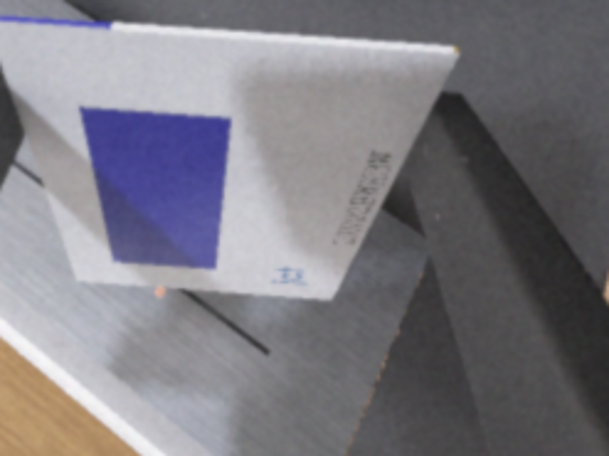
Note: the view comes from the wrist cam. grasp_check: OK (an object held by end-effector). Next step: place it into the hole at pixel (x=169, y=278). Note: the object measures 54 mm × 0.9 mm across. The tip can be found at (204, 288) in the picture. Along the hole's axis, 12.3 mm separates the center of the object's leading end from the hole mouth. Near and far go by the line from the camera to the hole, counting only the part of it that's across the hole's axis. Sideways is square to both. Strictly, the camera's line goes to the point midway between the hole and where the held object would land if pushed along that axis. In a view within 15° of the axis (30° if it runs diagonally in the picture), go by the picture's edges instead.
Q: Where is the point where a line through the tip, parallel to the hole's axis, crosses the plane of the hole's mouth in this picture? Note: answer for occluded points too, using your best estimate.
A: (197, 303)
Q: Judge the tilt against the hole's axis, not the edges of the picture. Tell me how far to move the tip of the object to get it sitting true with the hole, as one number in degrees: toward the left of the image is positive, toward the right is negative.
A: 7.1°
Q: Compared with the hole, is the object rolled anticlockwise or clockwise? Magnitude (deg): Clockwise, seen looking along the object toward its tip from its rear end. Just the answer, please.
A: Anticlockwise, 29.5°
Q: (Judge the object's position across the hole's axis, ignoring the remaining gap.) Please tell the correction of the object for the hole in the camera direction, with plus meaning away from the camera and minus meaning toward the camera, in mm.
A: +2.4 mm
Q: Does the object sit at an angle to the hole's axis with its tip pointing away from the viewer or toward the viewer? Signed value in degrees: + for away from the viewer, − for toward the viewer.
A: -1.1
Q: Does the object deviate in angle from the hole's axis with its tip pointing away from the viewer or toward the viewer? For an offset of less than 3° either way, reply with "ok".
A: ok
